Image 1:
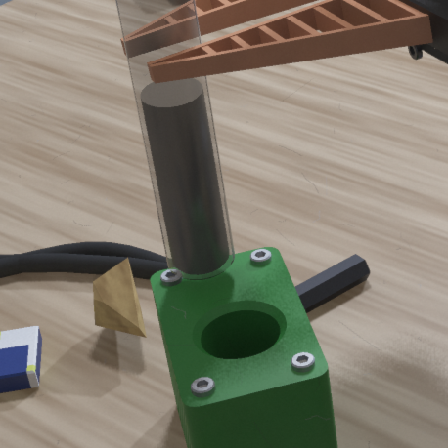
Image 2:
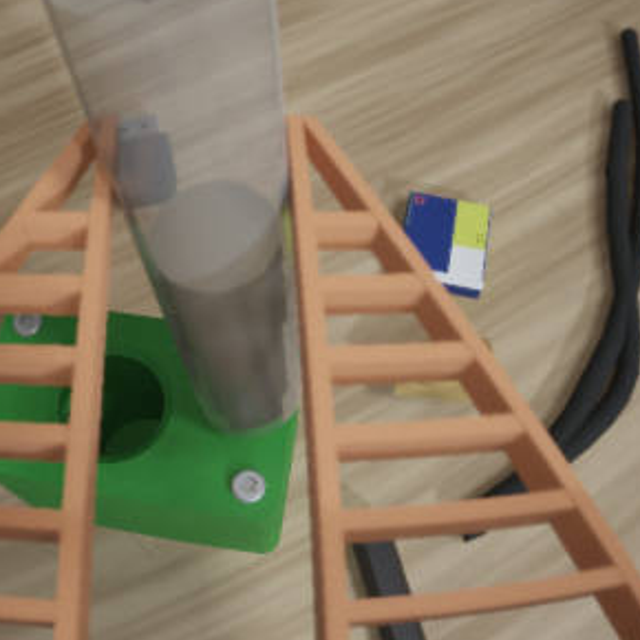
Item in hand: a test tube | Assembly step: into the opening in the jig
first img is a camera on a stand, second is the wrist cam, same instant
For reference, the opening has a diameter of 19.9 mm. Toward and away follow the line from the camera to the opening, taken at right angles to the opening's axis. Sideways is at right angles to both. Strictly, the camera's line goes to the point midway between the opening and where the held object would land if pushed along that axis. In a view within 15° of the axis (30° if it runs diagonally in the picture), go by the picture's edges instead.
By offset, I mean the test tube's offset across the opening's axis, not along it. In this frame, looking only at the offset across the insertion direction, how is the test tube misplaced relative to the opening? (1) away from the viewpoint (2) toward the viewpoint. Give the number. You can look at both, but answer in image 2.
2
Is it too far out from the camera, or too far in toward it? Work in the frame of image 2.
Too far in toward the camera, 9.3 mm.
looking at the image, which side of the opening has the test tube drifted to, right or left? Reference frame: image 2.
right
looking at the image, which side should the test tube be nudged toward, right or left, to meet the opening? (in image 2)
left
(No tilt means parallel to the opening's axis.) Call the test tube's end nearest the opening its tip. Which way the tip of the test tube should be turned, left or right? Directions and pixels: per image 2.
It should be turned to the left.
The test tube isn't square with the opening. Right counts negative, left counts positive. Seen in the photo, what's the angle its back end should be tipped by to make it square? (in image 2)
-2°
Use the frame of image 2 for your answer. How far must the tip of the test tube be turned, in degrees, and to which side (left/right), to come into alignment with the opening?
2 degrees, left
